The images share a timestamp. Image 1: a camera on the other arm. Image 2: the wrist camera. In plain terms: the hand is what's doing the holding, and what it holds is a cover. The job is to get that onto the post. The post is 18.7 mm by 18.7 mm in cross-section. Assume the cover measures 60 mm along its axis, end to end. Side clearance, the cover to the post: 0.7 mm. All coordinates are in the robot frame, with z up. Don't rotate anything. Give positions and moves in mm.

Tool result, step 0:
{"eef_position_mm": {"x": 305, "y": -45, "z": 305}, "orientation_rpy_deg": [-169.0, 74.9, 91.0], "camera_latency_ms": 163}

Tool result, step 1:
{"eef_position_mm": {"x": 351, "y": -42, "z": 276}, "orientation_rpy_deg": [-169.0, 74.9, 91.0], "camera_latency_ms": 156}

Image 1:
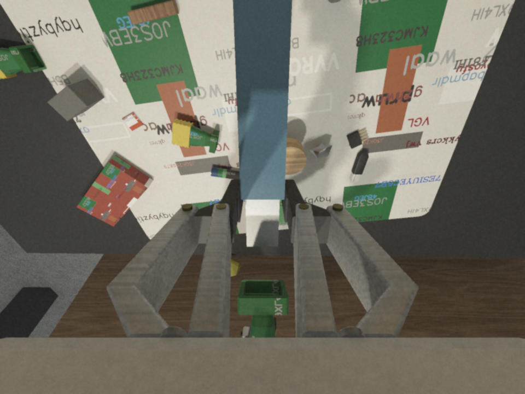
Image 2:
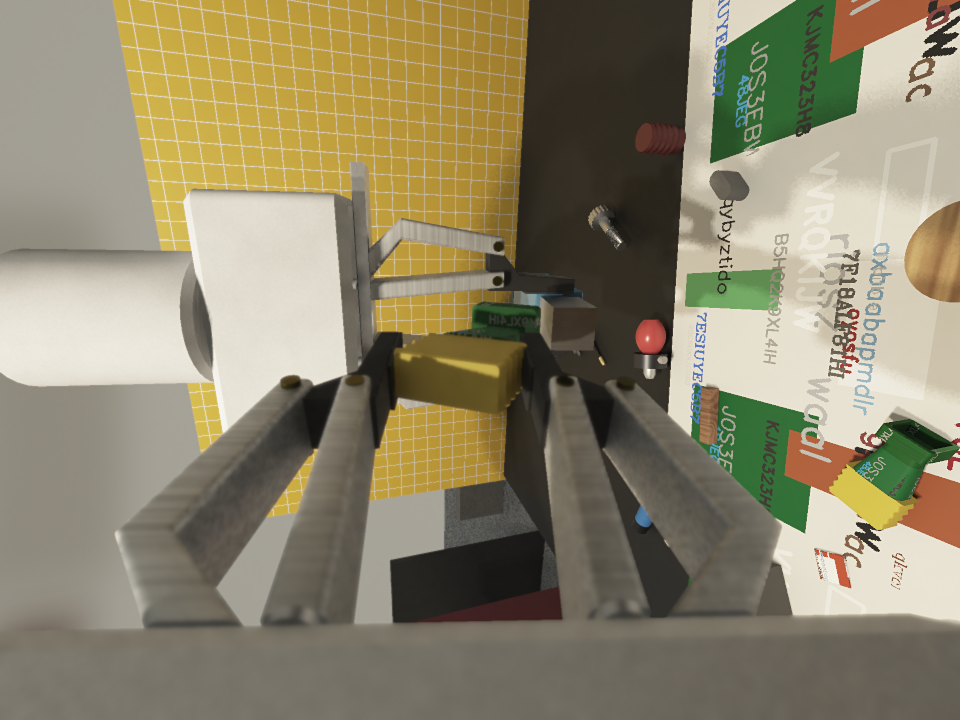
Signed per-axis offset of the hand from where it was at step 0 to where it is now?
{"x": 46, "y": 3, "z": -29}
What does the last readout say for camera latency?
156 ms
